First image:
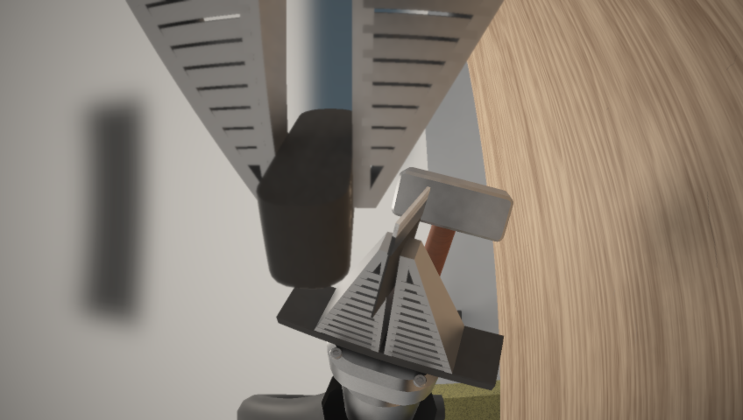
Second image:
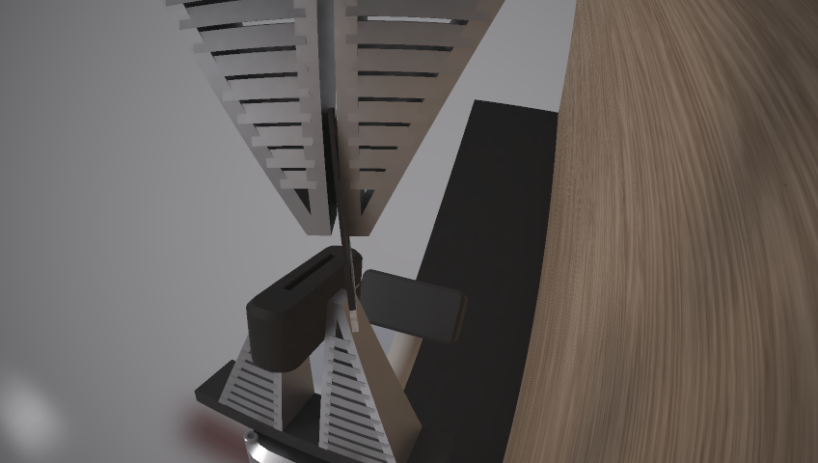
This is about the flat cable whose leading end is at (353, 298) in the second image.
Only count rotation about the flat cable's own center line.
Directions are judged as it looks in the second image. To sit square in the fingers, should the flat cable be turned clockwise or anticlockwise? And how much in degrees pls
Clockwise, 7 degrees
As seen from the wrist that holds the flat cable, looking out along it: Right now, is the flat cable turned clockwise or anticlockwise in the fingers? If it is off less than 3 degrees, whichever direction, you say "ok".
Anticlockwise
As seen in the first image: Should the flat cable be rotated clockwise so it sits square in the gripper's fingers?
No
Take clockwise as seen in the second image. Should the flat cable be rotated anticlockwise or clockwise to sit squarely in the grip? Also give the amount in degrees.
Clockwise, 7 degrees
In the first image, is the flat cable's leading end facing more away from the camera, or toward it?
Toward
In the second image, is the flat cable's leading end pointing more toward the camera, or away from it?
Away
